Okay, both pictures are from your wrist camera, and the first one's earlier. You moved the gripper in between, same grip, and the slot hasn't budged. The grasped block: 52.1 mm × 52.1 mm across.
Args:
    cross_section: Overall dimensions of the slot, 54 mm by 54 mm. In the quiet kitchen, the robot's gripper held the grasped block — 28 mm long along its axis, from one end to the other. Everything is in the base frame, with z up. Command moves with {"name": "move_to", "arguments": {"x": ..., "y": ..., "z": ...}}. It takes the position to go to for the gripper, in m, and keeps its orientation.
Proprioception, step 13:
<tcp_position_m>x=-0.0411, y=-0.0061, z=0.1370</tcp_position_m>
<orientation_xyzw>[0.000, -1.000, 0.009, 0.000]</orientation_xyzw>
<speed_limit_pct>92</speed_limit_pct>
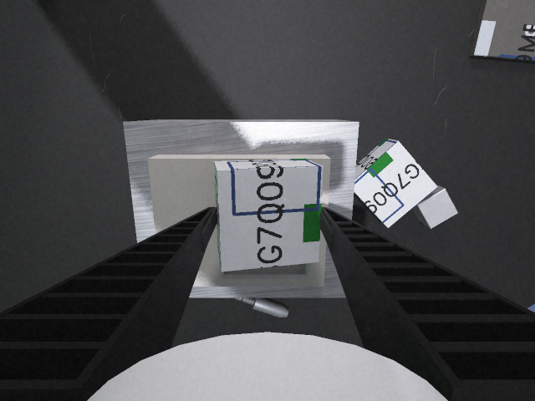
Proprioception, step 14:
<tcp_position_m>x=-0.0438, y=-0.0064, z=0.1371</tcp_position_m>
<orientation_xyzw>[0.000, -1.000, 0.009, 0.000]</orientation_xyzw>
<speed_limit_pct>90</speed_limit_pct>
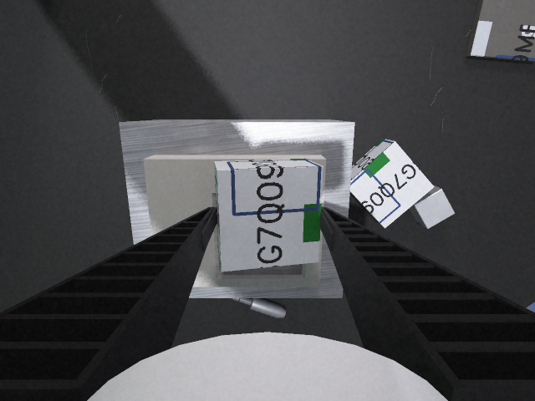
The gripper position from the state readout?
x=-0.0438, y=-0.0064, z=0.1371
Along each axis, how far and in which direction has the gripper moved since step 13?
x=-0.0027, y=-0.0003, z=0.0001
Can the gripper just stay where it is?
{"name": "move_to", "arguments": {"x": -0.0438, "y": -0.0064, "z": 0.1371}}
